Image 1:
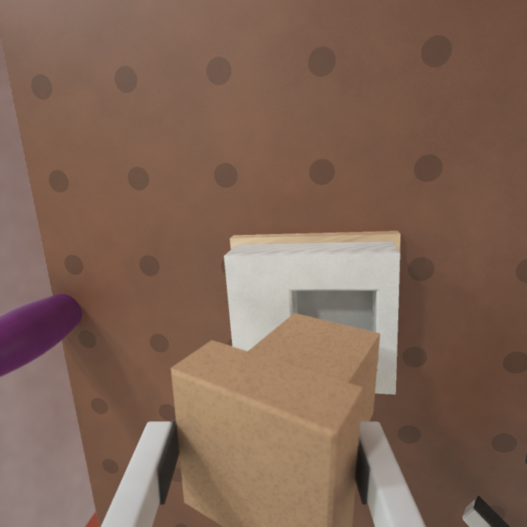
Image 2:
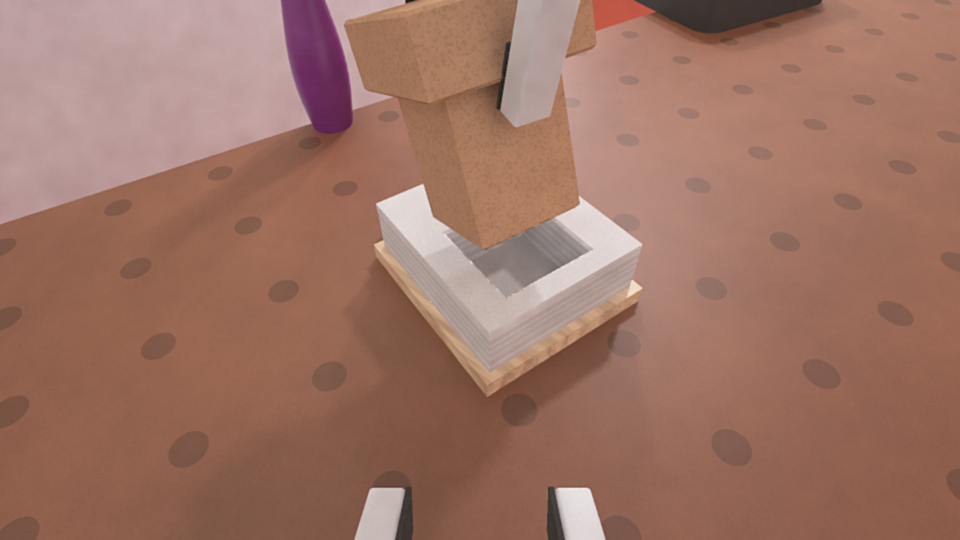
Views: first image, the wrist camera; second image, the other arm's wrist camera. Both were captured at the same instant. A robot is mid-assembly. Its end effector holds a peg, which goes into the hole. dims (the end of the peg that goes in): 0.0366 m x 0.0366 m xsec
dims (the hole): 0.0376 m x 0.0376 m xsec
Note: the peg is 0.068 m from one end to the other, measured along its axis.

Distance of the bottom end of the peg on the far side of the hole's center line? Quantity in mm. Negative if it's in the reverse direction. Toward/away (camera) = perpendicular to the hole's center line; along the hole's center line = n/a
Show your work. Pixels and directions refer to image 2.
Image 2: tip at [503, 214], hole at [516, 240]
Image 1: tip at [333, 360], hole at [333, 330]
Let g be the gap along the axis, d the offset away from image 2's camera, and s the offset to the right in image 2
s ≈ -4.9 mm
In image 2 it looks 8.8 mm out along the axis: 0.72 g + 0.69 d + 0.01 s = 8.8
In image 1 it looks 12.7 mm out along the axis: 0.43 g - 0.53 d - 0.73 s = 12.7
Solving: g = 16.2 mm, d = -4.1 mm
Answer: -4.1
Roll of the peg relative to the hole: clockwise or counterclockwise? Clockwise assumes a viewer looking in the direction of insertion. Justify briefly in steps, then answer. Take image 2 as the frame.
Across its tip, its midline runs from [459, 233] to [544, 195]
Matched to the hole, that would run from [461, 234] to [542, 194]
So it's rolled about 4° clockwise
Answer: Clockwise
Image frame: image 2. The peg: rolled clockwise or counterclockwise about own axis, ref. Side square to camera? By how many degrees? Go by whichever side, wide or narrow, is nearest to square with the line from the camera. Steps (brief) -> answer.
Across its tip, its midline runs from [459, 233] to [544, 195]
Square to the camera, that would run from [454, 225] to [553, 202]
So it's rolled about 26° counterclockwise
Answer: 26° counterclockwise
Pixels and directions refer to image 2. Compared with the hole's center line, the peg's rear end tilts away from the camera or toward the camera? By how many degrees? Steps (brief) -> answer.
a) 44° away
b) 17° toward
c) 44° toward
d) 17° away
If it were straight, the peg would be seen about 49° from end-on
It's seen about 66° from end-on
Its rear end leans 66 - 49 = 17° away from the camera, so its tip points toward the camera
Answer: d
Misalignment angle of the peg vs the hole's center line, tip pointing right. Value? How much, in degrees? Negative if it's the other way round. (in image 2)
13
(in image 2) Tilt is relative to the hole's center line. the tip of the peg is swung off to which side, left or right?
right
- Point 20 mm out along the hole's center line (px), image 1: [333, 351]
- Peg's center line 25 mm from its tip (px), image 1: [308, 392]
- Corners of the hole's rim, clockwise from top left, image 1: [291, 291], [376, 291], [375, 368], [294, 365]
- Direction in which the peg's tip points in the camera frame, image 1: [0.52, -0.27, 0.81]
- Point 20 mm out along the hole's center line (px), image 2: [518, 198]
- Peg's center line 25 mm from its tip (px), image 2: [487, 142]
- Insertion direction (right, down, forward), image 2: [0.01, 0.68, 0.73]
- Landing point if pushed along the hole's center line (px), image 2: [502, 248]
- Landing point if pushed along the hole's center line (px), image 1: [334, 342]
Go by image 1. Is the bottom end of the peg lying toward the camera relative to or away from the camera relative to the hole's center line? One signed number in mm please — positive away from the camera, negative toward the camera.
6.4
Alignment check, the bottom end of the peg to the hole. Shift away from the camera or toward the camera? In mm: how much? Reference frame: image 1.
6.4 mm toward
